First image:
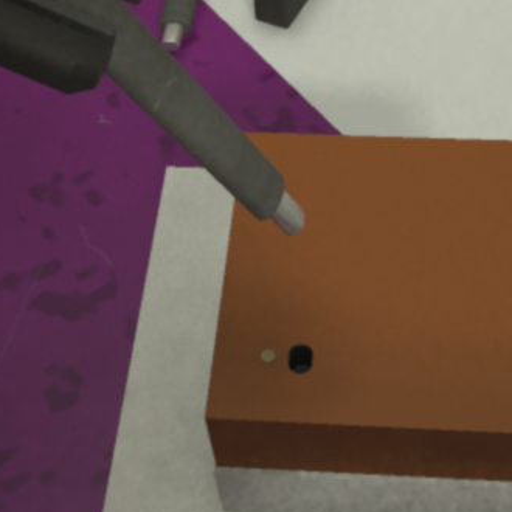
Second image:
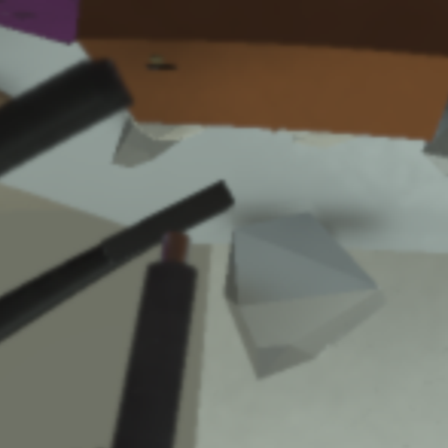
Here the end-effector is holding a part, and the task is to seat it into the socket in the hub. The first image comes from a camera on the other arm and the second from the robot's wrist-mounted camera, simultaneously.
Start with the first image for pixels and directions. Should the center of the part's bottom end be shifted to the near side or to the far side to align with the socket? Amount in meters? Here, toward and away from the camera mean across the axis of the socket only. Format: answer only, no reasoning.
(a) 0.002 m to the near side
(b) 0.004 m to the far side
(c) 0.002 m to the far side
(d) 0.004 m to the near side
d
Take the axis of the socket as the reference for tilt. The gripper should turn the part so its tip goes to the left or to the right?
So the tip goes to the left.
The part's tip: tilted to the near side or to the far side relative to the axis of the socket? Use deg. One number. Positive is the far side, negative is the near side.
-5.0
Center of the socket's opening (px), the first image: [300, 358]
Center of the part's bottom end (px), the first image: [295, 223]
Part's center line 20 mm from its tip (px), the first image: [193, 119]
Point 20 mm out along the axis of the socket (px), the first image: [294, 275]
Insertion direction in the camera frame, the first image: [0.04, 0.54, 0.84]
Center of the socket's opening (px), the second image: [161, 67]
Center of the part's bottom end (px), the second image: [177, 237]
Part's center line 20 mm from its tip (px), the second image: [157, 357]
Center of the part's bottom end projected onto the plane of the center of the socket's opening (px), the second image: [190, 67]
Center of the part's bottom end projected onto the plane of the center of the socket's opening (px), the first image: [302, 332]
